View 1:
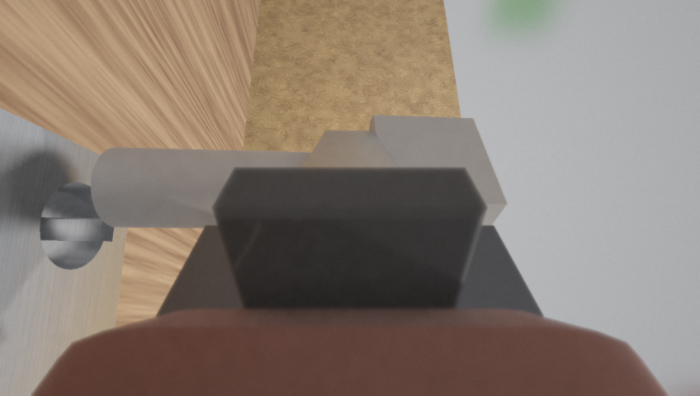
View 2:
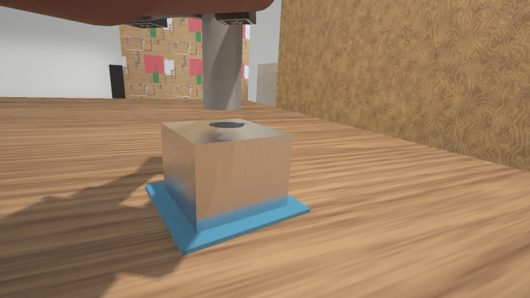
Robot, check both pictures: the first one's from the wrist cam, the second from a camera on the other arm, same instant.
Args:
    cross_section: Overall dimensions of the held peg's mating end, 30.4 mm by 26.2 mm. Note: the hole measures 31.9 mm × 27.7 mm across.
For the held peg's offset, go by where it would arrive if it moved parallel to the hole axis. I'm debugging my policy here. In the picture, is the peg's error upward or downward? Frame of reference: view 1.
Upward
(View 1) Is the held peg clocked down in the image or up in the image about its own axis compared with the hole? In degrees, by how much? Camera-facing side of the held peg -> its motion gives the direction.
Up, 27°
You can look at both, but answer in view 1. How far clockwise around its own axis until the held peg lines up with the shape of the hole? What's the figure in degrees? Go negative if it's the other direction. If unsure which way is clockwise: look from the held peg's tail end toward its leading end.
-27
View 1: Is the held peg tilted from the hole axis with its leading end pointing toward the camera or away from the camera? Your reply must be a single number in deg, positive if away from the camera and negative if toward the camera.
0
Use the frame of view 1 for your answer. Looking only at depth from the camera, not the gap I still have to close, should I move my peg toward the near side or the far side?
Toward the near side.
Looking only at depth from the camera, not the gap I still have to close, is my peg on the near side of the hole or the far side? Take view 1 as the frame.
It's on the far side.
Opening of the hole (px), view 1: (77, 225)
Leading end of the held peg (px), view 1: (119, 187)
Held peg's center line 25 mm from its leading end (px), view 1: (197, 188)
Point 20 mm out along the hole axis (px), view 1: (142, 226)
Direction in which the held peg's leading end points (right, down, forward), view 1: [-1.00, -0.02, -0.07]
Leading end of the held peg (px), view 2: (219, 108)
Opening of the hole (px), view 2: (226, 124)
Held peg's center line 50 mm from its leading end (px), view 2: (219, 42)
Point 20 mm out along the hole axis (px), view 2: (226, 99)
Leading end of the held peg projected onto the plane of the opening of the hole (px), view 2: (219, 122)
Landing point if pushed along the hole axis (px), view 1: (82, 186)
